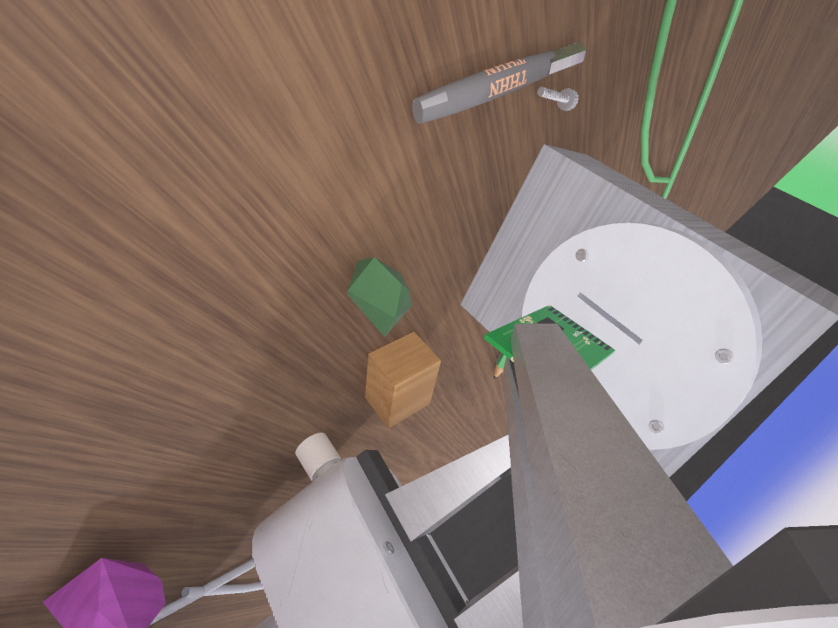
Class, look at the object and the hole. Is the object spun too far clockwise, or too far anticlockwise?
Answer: anticlockwise
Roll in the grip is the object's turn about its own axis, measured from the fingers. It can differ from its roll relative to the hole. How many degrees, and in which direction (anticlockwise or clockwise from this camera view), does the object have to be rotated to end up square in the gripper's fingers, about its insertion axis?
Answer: 4°, anticlockwise
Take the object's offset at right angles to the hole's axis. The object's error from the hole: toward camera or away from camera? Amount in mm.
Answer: Away from camera, 5.0 mm.
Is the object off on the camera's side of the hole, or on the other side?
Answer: the other side
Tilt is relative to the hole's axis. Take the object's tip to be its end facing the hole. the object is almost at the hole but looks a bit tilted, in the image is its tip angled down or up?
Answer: its tip is angled up.
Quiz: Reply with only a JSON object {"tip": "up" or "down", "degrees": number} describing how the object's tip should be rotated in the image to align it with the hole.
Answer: {"tip": "down", "degrees": 6}
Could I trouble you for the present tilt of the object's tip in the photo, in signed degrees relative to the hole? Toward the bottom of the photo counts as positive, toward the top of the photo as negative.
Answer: -6°
